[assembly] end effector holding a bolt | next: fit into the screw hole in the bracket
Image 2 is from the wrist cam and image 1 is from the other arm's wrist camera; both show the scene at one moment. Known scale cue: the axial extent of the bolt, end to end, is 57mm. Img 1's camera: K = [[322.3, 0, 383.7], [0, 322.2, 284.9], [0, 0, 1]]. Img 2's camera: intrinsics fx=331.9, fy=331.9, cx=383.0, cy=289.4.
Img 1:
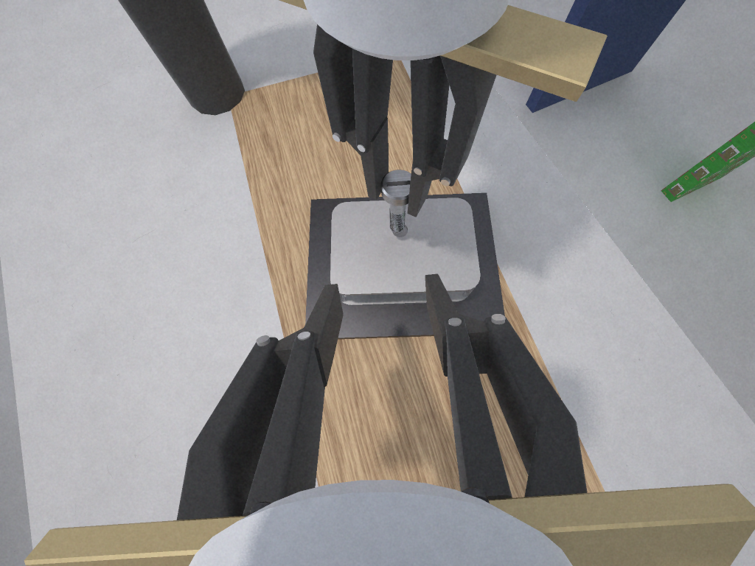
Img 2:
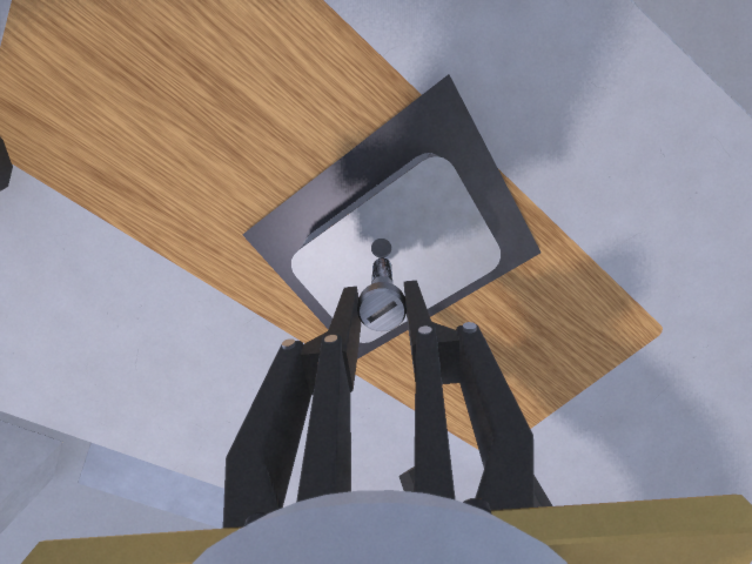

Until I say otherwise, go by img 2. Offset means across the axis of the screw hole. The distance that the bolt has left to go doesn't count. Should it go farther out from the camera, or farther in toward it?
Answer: Farther in toward the camera, 6 mm.
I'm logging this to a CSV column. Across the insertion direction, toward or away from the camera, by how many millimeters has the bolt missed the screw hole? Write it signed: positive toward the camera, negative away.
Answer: -6
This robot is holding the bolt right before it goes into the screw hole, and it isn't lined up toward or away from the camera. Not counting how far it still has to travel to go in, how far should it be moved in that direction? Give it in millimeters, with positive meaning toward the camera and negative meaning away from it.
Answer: +6 mm
